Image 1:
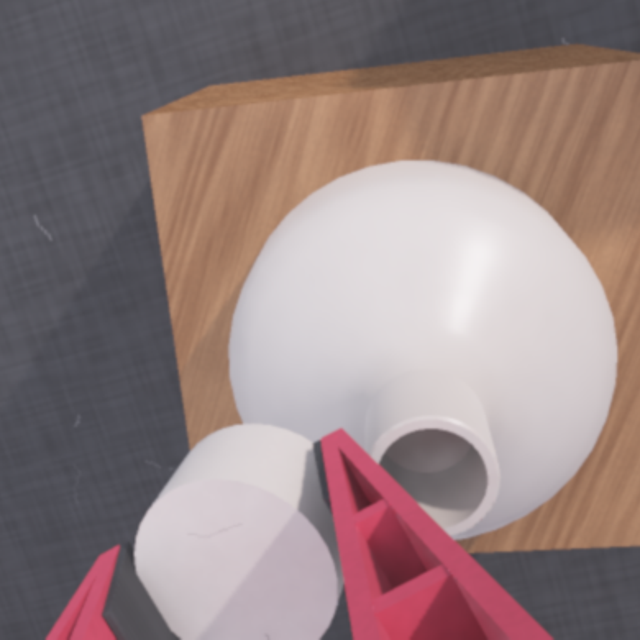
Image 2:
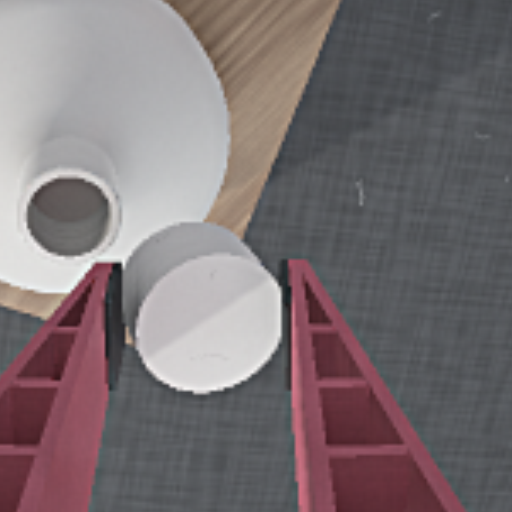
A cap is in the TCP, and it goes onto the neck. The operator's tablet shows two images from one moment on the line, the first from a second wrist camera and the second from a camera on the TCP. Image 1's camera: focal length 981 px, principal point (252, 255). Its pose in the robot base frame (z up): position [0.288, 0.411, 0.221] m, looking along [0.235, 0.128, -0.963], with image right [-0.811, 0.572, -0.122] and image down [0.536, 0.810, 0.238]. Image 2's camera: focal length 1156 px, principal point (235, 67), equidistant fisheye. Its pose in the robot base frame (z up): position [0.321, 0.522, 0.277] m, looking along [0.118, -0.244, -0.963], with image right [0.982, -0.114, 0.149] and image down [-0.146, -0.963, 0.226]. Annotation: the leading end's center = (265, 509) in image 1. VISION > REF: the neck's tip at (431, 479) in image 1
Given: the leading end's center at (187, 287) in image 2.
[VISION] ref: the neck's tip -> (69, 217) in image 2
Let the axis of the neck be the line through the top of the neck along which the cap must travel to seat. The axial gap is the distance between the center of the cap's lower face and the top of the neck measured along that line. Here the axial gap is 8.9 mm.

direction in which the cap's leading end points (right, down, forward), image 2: [-0.30, -0.24, 0.92]
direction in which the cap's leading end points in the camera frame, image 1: [0.27, -0.28, 0.92]

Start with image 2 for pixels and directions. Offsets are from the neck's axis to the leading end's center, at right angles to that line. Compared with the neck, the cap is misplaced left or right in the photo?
Right

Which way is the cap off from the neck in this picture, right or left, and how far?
Right, 15.8 mm
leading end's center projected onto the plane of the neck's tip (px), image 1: (273, 473)
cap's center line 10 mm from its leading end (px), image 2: (206, 316)
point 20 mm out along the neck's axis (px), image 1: (442, 570)

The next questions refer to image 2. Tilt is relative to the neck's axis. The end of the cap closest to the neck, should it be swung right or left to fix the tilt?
It should be swung right.

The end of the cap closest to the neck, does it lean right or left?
It leans left.

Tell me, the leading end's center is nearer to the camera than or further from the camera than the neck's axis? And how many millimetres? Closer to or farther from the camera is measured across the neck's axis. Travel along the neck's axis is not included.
further, 10.7 mm

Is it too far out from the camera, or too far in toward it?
Too far out from the camera, 10.7 mm.
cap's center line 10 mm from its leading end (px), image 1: (241, 559)
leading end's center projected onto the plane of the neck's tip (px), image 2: (181, 264)
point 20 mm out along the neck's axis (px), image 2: (71, 268)

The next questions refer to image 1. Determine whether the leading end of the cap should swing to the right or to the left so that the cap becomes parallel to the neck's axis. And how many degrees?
left, 9°

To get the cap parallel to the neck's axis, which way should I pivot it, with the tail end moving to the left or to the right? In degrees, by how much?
right, 9°
